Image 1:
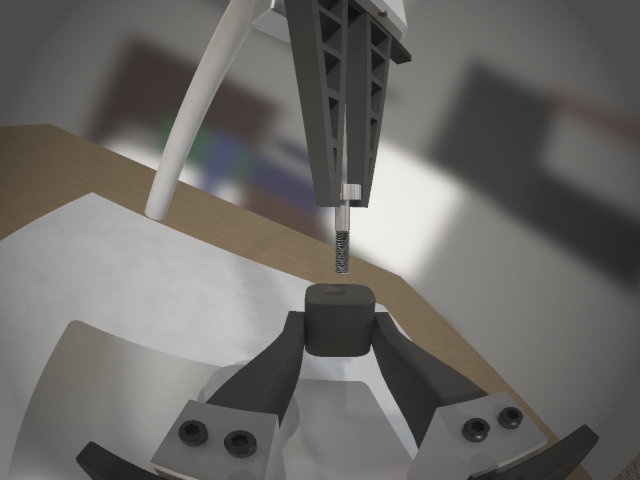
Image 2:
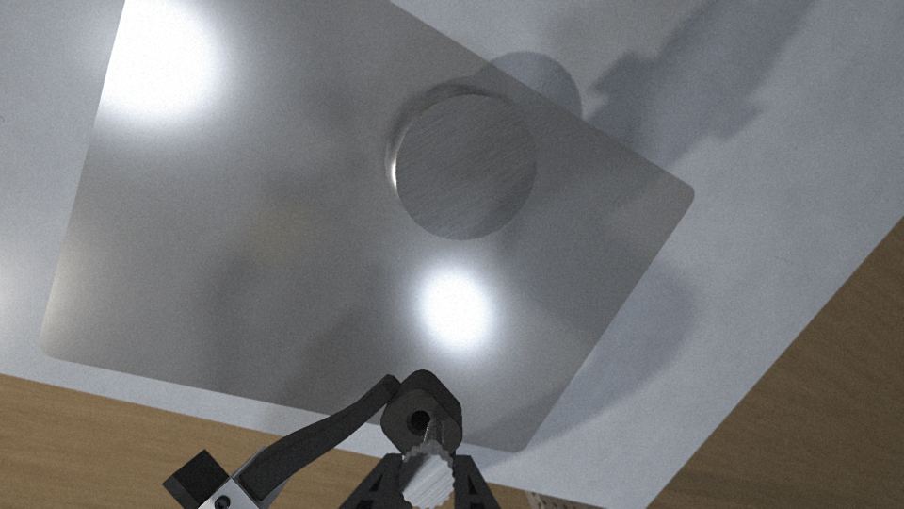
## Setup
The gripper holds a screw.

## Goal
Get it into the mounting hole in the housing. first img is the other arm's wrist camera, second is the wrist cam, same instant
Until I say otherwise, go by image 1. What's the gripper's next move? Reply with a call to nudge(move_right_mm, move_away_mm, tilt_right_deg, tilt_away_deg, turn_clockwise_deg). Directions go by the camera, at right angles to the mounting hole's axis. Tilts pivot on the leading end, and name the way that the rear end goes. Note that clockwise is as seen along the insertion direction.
nudge(-3.0, -5.2, 2, 1, 0)
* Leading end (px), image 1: [342, 272]
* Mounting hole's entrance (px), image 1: [334, 290]
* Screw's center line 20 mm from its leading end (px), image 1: [342, 223]
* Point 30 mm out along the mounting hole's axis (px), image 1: [336, 214]
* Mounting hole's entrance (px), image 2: [420, 421]
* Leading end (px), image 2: [436, 426]
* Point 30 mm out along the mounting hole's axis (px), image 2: [411, 463]
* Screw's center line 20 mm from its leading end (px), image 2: [431, 453]
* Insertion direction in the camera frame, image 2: [0.01, -0.01, 1.00]
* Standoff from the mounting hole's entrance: 6.2 mm
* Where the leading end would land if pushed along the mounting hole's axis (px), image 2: [437, 419]
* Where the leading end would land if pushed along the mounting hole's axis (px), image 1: [341, 286]
